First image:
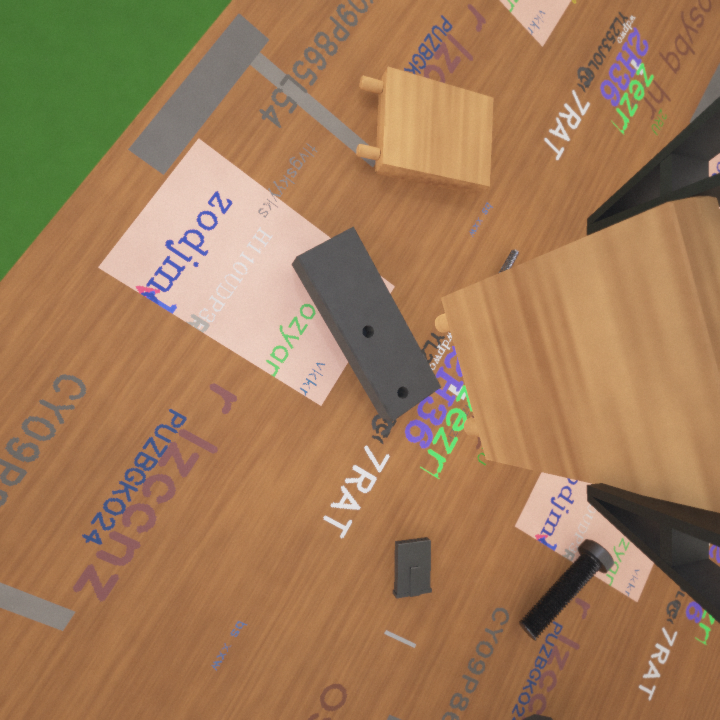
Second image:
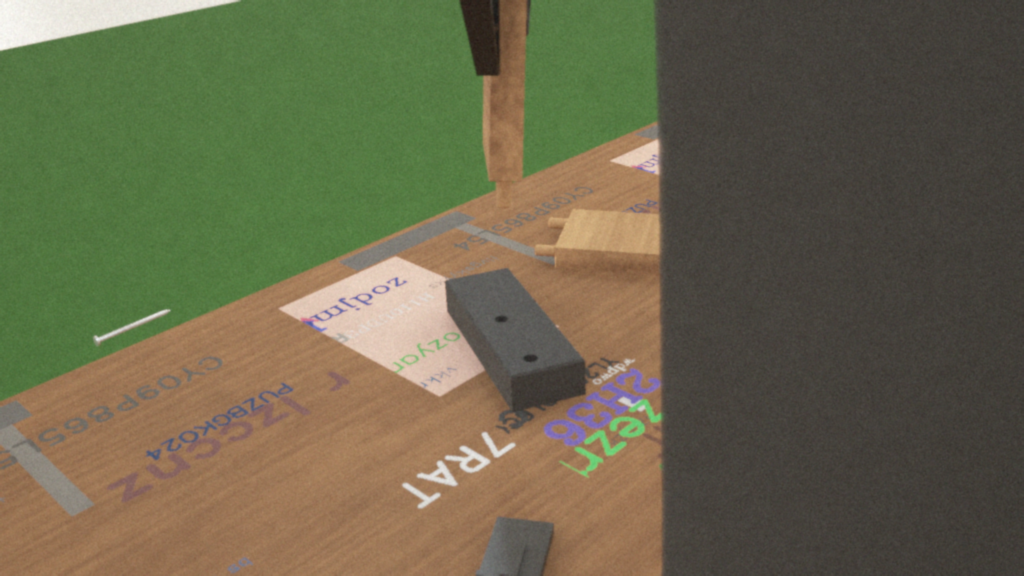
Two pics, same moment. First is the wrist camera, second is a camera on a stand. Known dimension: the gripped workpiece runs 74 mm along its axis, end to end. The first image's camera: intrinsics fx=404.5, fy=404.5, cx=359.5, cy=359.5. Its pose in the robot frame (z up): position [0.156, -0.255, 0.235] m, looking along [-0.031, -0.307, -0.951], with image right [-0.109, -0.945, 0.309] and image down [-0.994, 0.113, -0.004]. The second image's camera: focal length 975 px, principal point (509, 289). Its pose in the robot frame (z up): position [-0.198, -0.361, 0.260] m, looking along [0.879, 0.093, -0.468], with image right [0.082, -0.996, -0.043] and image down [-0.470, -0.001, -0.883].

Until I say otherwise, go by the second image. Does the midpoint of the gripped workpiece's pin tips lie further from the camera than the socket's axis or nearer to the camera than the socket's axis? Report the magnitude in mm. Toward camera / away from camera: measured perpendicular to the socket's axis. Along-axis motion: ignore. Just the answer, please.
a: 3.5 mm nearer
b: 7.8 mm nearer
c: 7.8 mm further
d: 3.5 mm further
a
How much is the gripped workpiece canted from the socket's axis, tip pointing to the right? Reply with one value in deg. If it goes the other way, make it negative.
-4
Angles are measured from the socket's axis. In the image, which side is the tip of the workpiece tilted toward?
Left
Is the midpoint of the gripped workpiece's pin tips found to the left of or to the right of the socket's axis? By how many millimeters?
Left, 3.0 mm
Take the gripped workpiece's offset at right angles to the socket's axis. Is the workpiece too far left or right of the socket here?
left
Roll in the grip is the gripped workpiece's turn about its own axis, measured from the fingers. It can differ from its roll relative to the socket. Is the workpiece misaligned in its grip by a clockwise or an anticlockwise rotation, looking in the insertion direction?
Anticlockwise
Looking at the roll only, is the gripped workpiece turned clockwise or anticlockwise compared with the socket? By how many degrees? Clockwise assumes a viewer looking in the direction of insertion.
Clockwise, 16 degrees
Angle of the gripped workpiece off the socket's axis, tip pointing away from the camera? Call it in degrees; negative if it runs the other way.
-4
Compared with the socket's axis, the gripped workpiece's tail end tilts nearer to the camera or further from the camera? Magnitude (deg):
Further, 4 degrees
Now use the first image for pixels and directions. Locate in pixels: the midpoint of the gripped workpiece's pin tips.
(455, 375)
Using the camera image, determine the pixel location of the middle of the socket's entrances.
(385, 362)
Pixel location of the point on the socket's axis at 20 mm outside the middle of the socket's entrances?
(402, 362)
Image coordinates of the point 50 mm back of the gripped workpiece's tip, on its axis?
(593, 363)
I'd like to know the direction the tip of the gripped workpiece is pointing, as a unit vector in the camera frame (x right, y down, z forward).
[-0.35, 0.08, 0.93]
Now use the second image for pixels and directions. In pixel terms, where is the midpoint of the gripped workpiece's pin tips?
(500, 191)
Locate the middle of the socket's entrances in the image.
(515, 337)
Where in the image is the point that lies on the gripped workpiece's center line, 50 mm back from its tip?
(503, 57)
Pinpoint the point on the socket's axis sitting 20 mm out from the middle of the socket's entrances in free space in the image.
(513, 295)
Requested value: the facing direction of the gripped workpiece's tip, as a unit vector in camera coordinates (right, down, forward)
[-0.02, 0.91, 0.41]
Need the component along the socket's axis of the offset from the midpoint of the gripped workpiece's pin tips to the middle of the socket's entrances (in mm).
66.6 mm
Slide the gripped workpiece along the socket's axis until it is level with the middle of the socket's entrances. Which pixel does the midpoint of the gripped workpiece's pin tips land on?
(508, 342)
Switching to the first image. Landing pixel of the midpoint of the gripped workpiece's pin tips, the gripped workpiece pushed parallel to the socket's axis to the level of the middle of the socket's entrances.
(381, 370)
